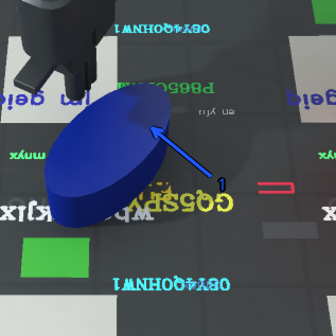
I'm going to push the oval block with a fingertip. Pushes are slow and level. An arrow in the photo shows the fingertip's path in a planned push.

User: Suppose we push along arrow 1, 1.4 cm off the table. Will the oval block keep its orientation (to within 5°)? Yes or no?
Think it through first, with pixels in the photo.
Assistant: The push goes from (210, 175) to (152, 128).
In the photo, it goes mostly left.
The center of mass is at (109, 154).
The push's line passes above the center of mass.
Pushing left, above the center of mass, turns it counterclockwise.
Answer: No
